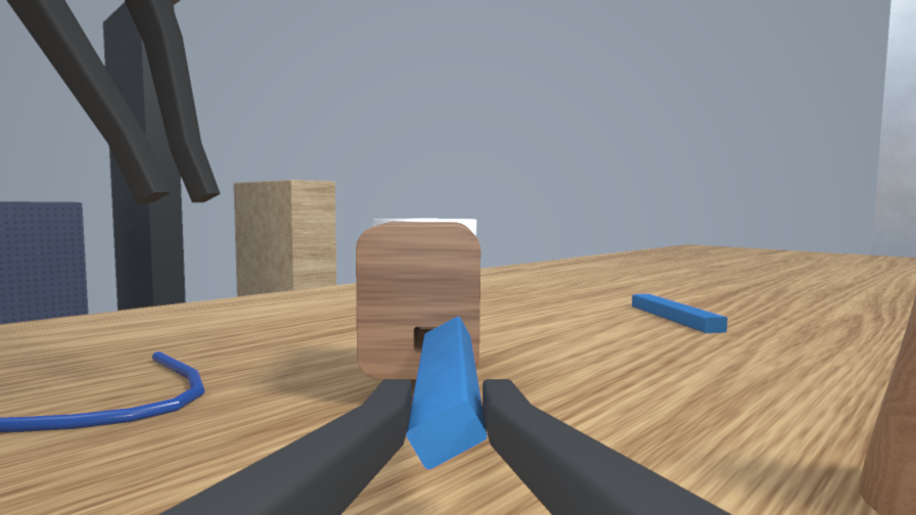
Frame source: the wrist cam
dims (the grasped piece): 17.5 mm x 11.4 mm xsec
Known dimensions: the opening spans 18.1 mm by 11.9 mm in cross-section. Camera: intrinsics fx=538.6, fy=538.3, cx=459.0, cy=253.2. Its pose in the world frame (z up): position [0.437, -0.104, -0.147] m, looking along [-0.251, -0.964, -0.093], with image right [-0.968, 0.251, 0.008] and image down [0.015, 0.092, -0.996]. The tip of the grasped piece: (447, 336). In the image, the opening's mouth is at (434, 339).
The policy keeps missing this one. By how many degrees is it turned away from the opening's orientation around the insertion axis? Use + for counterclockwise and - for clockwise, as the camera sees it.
29°
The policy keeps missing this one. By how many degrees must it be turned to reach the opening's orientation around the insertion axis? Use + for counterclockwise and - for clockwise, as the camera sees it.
-29°
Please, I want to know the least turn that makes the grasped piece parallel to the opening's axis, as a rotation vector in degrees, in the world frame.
[0, 0, 0]
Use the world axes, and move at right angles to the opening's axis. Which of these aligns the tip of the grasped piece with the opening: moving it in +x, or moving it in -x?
+x
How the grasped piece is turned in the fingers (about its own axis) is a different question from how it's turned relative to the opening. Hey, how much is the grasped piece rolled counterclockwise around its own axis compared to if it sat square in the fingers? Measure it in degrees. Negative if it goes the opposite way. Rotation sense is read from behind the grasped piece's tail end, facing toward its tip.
+29
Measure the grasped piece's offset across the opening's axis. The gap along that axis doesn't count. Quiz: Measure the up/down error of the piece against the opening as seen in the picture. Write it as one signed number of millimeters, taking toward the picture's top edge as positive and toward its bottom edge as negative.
+2.1 mm
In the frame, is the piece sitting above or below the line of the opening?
Above
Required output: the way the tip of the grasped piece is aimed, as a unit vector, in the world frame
[-0.23, -0.97, 0.00]
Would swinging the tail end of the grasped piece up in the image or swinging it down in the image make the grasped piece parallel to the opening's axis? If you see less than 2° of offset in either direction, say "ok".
ok
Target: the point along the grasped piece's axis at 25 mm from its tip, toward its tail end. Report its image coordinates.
(447, 352)
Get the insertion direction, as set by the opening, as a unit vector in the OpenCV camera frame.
[-0.02, -0.09, 1.00]
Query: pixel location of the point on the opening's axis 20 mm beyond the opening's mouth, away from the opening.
(433, 352)
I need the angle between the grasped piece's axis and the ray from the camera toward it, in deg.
14°
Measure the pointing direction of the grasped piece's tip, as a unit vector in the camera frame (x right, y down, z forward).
[-0.02, -0.09, 1.00]
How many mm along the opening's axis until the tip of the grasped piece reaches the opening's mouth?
Unclear when looking along the axis: roughly 0 to 10 mm. A look from the side would settle it.
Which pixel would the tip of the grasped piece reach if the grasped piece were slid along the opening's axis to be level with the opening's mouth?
(447, 334)
